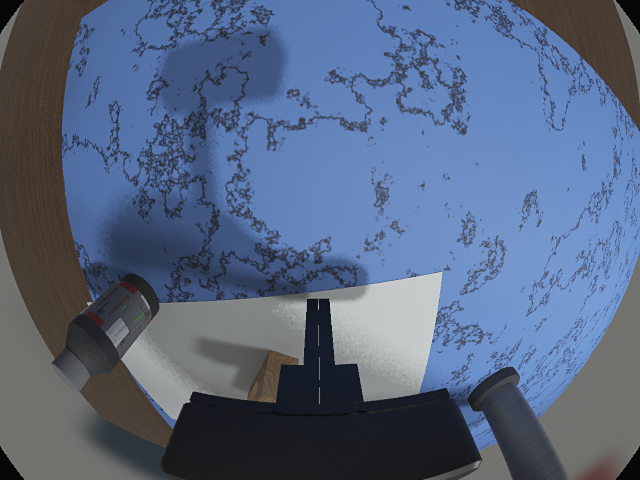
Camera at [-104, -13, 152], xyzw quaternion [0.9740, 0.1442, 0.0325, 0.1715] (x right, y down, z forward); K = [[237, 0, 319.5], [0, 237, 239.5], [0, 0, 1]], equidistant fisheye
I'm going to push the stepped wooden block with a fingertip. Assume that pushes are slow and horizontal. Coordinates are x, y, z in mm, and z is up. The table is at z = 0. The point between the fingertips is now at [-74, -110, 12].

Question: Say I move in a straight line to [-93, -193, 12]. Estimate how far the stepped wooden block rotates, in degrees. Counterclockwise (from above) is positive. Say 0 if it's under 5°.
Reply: 14

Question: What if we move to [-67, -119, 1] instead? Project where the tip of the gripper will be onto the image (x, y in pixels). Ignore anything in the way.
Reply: [322, 308]

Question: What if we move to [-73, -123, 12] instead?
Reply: [314, 318]
